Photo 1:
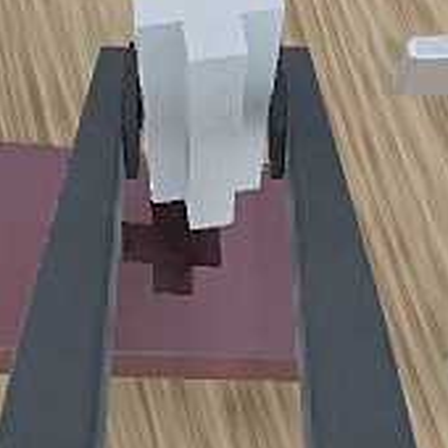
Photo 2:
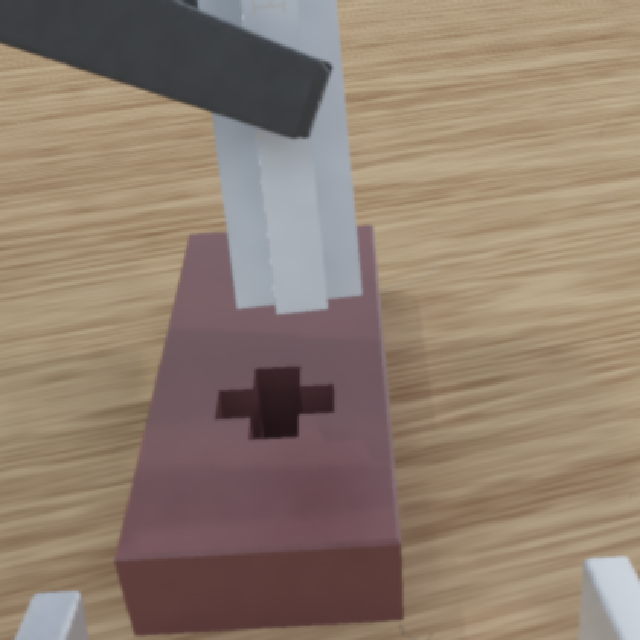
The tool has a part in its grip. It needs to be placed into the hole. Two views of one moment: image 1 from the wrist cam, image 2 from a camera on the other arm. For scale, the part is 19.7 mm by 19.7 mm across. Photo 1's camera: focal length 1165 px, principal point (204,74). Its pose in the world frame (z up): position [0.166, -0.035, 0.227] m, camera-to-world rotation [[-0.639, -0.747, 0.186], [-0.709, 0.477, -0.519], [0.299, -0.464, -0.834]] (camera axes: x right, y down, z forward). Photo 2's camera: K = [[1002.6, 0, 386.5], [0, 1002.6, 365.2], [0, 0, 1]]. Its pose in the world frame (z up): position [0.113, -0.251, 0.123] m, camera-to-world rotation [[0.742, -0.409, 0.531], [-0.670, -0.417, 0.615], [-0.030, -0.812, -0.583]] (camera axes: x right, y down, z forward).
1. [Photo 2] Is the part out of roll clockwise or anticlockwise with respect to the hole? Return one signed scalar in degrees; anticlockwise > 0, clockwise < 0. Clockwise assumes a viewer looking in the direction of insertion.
6.4

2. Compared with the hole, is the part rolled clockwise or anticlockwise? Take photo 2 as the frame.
anticlockwise

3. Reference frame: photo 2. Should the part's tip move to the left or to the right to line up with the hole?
left

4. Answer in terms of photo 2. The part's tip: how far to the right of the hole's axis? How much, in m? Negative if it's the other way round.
0.0056

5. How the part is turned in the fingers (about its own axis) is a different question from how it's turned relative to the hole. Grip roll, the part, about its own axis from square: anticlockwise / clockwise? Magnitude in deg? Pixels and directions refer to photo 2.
8.8° anticlockwise

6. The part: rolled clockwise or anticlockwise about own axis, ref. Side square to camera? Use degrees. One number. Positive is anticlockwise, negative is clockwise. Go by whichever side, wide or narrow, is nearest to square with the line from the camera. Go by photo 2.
2.1

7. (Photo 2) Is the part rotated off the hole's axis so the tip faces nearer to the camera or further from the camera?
nearer

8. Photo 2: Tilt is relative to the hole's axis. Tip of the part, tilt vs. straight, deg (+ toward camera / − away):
17.1°

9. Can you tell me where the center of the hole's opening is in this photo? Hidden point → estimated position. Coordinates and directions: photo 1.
(172,244)

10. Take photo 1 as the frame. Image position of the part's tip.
(202,176)

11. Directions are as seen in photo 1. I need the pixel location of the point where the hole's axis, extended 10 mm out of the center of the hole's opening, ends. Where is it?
(186,226)

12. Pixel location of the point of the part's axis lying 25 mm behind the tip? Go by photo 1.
(204,121)

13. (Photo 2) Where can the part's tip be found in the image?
(298,295)

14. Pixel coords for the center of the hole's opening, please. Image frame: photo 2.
(275,401)

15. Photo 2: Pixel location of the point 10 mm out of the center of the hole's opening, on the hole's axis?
(270,354)

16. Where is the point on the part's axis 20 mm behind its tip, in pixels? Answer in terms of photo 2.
(285,170)

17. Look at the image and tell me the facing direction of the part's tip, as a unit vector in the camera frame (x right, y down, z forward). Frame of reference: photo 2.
[0.08, 0.94, 0.32]

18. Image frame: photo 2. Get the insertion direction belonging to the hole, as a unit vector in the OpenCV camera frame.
[0.03, 0.81, 0.58]

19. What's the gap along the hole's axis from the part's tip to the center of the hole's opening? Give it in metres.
0.0211 m

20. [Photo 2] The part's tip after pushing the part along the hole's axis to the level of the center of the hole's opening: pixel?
(308,399)

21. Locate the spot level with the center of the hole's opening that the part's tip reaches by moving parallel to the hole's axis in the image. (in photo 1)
(171,217)
